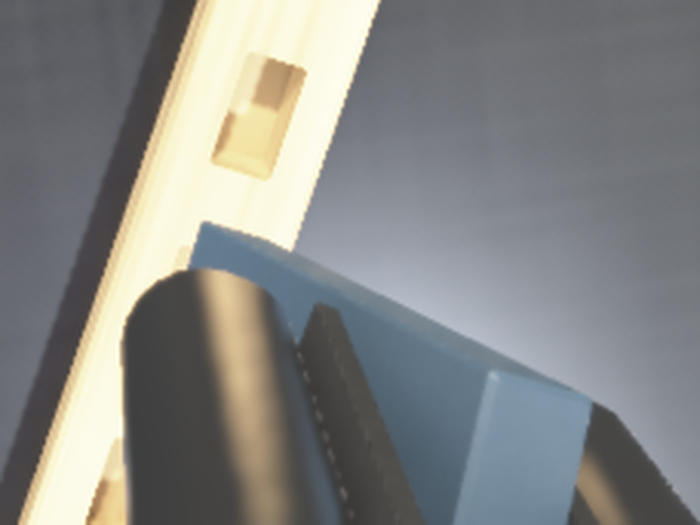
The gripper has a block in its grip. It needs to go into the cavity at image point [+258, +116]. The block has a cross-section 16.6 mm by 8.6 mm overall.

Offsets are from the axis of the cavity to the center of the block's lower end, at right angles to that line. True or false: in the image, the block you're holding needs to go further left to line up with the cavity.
False
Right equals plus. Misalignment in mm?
-11.9 mm
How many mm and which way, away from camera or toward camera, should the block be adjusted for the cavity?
1.9 mm toward the camera.
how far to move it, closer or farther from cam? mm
closer, 1.9 mm
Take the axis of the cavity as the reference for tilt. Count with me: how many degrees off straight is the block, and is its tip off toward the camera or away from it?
6 degrees, away from the camera.
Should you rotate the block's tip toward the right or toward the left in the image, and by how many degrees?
Toward the right, 19°
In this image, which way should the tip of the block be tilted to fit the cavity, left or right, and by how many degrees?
Right, 19 degrees
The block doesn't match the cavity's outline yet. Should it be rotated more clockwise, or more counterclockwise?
It should be rotated more counterclockwise.
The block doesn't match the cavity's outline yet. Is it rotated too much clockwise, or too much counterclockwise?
It's rotated too much clockwise.
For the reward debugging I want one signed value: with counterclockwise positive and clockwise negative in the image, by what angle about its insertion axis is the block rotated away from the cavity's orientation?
-2°
